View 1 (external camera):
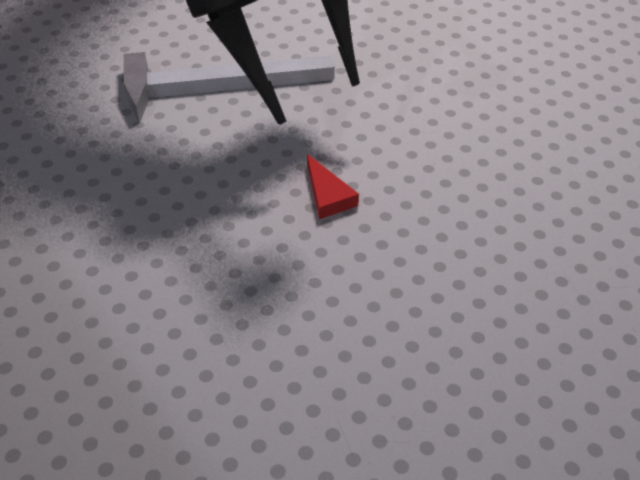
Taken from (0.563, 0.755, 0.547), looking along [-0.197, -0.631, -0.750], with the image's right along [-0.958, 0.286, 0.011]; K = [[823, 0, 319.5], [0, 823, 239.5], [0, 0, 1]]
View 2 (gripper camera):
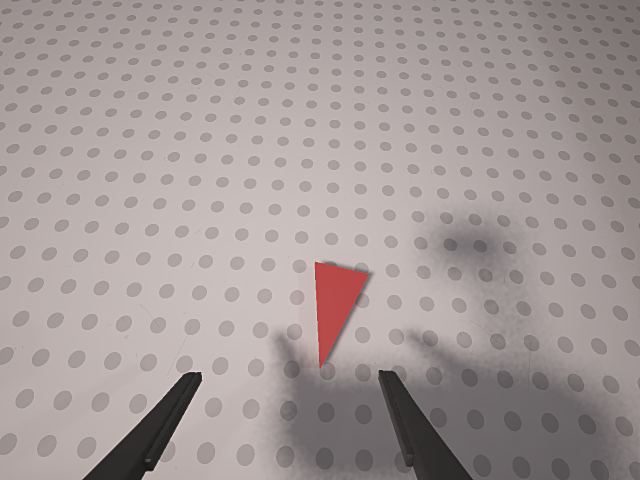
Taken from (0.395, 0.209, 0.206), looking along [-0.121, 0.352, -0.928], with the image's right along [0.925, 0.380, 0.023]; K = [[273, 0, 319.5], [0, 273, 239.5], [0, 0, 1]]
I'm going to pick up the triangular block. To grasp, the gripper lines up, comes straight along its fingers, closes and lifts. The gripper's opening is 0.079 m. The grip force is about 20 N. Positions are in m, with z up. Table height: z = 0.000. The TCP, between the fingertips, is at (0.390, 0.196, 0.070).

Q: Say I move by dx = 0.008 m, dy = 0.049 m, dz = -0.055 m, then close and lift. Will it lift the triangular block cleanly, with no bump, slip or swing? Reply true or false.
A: false

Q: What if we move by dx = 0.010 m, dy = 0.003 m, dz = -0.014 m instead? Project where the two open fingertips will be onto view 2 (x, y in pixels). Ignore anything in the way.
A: (233, 375) and (392, 374)

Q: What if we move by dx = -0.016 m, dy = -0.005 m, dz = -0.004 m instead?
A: (169, 371) and (339, 369)
